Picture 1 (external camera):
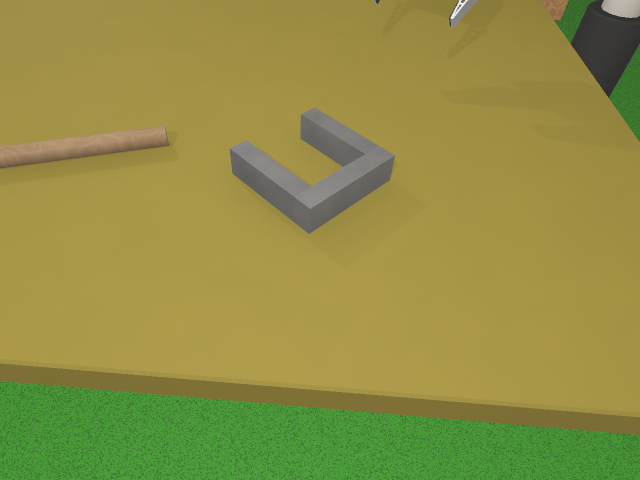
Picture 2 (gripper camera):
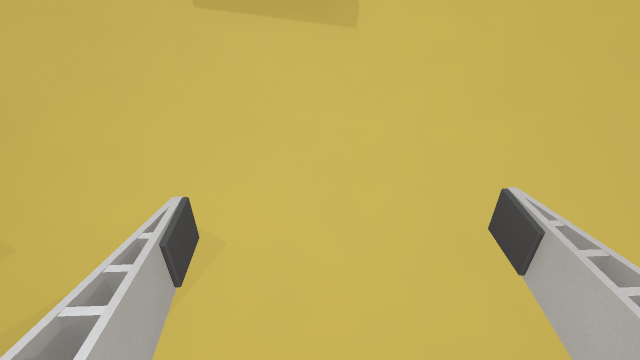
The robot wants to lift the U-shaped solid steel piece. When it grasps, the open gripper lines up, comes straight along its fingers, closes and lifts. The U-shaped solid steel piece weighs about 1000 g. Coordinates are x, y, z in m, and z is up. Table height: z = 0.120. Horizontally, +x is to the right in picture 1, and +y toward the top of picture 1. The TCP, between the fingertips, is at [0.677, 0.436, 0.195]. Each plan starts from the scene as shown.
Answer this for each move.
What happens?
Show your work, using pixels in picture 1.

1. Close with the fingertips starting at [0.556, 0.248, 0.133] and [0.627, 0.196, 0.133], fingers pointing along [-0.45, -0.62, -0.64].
Open fingertips: [290, 162] and [376, 205]
Their height above the table: 0.013 m
Way in: clear.
The fingers overlap it by 0.032 m from their tips.
Width at the pads: 0.019 m
Once gripped, the pads press on it head-on.
Weight: about 1000 g
Center of mass: [320, 170]
The pads can hold that.
Answer: It's held firmly, and lifts cleanly.

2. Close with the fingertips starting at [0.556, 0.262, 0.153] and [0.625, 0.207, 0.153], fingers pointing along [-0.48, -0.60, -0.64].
Open fingertips: [291, 133] and [375, 176]
Their height above the table: 0.033 m
Way in: clear.
The fingers overlap it by 0.001 m from their tips.
They meet a corner or a slope.
That's too steep for friction to hold.
Answer: It slips out as the fingers close.
